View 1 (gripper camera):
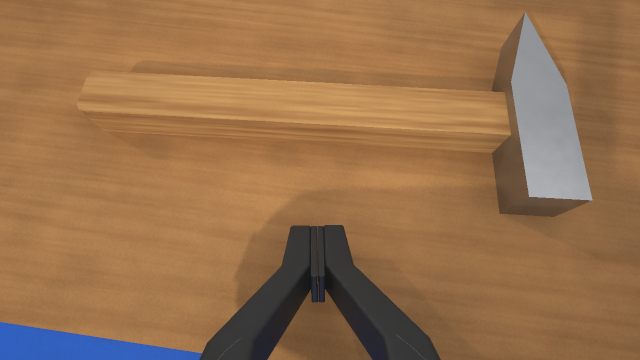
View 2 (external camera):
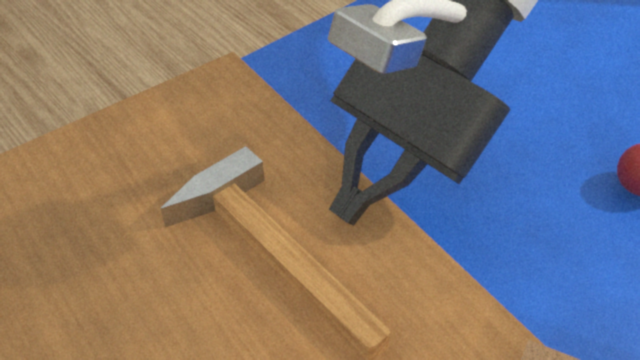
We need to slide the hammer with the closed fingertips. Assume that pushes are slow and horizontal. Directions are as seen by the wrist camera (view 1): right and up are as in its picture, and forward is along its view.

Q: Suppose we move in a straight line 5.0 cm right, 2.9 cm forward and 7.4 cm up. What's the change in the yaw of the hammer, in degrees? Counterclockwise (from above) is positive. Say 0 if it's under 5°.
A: -42
